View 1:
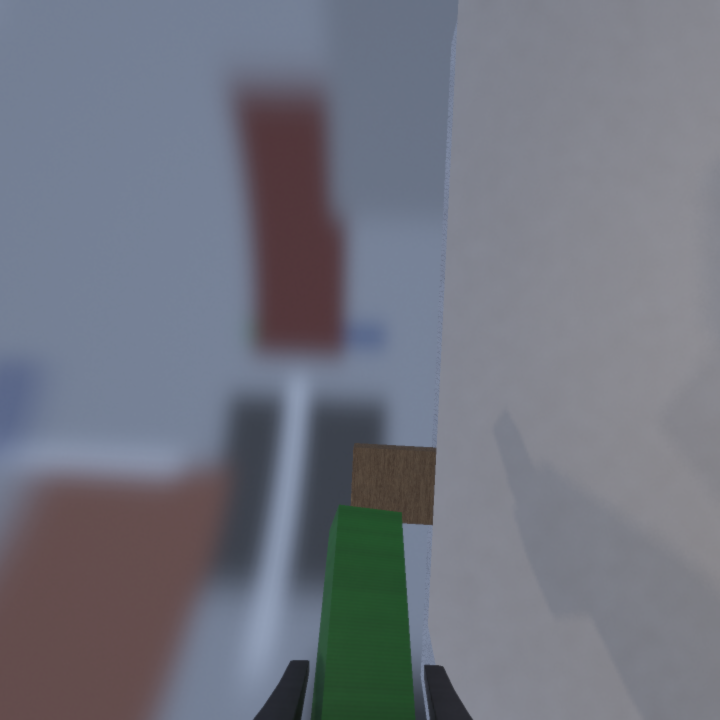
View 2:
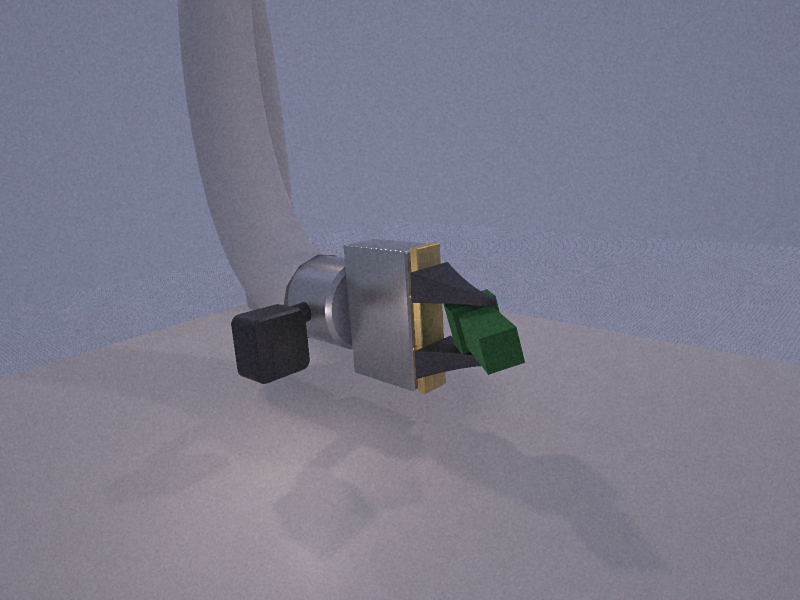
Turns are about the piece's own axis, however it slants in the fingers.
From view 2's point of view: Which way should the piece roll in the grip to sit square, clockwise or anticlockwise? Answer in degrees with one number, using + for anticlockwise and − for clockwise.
-12.7

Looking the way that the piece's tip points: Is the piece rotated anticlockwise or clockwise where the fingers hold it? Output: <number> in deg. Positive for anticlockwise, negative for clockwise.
-12.7

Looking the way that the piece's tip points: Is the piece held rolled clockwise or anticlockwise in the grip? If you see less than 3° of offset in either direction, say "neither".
Clockwise

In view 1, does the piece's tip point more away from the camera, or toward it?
Away
